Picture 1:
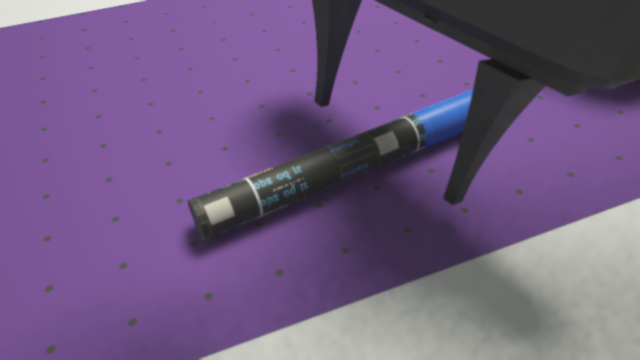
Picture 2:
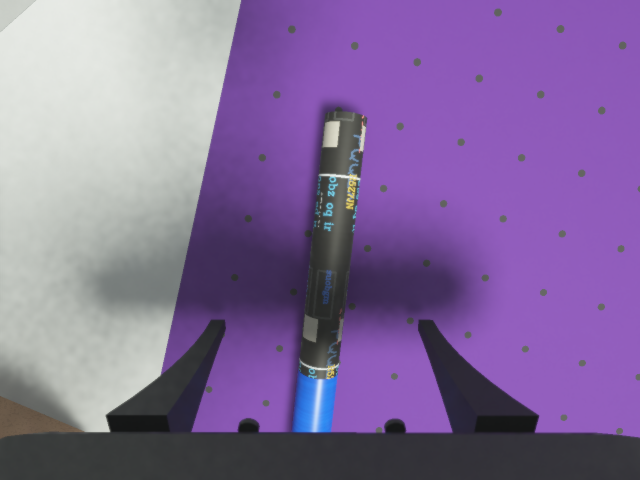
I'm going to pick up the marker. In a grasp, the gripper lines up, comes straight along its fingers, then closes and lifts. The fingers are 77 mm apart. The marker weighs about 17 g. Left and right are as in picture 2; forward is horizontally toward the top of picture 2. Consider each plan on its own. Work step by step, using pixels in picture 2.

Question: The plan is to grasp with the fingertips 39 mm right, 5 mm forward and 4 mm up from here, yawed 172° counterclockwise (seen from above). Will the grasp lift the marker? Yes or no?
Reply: Open fingertips: (324, 301) and (521, 327)
Their height above the table: 12 mm
Way in: a finger hits the marker at (325, 297).
Answer: No

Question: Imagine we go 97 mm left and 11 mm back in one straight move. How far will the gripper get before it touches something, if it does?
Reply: Path of the gripper's tip: (321, 324) to (80, 350)
Height above the table: 8 mm to 8 mm
After 31 mm, a finger hits the marker at (341, 328).
Answer: About 31 mm
